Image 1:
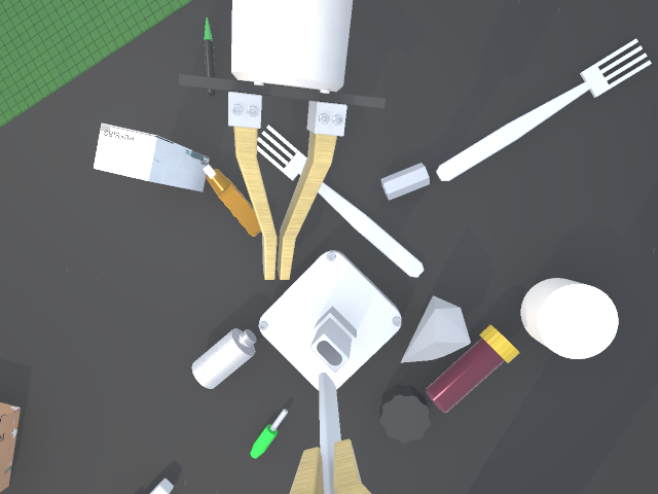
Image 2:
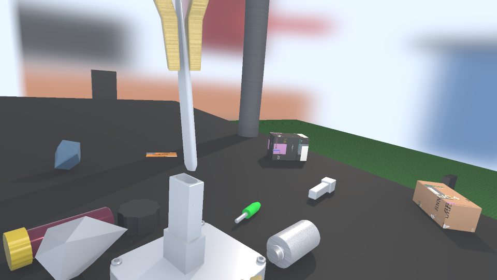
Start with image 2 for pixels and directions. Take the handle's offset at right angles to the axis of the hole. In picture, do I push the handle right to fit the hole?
No
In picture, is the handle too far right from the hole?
Yes
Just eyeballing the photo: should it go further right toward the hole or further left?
It should go further left.
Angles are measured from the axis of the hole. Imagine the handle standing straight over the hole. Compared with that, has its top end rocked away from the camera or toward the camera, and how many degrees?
Away from the camera, 8 degrees.
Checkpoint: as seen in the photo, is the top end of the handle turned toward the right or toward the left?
left
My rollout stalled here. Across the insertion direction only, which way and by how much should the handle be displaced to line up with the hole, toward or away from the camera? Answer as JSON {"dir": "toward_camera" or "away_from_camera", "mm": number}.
{"dir": "toward_camera", "mm": 12.8}
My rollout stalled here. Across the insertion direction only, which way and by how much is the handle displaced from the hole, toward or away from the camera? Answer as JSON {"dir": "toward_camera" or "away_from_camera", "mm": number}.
{"dir": "away_from_camera", "mm": 12.8}
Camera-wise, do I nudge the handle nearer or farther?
nearer
